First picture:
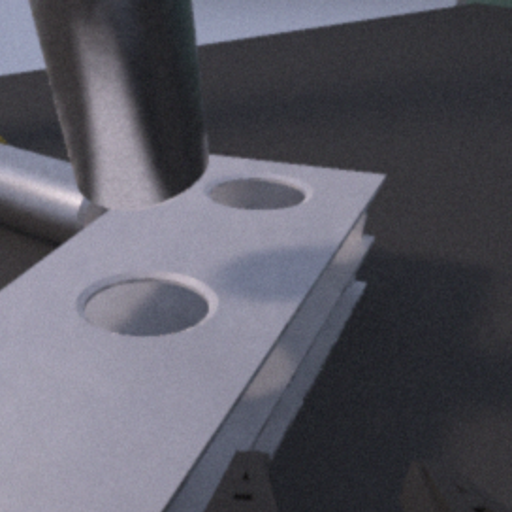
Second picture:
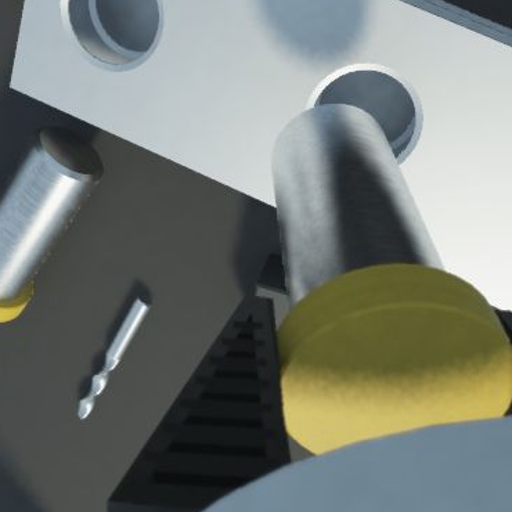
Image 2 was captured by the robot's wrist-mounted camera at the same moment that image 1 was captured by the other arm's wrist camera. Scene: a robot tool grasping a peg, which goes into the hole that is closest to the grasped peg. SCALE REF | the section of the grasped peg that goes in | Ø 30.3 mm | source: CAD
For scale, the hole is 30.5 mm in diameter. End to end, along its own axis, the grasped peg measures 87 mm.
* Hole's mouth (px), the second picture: [361, 123]
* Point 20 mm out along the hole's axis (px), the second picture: [355, 143]
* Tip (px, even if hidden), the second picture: [327, 155]
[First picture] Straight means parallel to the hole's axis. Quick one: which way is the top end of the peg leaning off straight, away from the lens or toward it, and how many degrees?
Toward the lens, 14°
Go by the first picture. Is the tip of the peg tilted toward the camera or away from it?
away
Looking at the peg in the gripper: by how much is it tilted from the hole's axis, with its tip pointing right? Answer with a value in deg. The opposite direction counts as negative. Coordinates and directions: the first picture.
9
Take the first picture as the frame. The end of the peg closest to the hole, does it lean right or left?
It leans right.
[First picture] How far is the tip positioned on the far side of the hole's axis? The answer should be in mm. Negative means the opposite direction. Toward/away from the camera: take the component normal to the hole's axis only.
6.6
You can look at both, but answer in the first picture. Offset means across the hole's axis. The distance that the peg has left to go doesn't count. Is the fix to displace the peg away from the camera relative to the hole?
No
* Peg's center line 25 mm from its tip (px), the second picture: [340, 202]
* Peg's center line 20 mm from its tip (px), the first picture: [127, 89]
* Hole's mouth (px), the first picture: [146, 301]
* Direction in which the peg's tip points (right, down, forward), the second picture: [0.05, -0.61, 0.79]
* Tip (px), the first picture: [143, 175]
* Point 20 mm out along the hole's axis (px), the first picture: [145, 221]
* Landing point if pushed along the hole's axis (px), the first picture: [144, 289]
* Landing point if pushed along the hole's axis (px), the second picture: [338, 125]
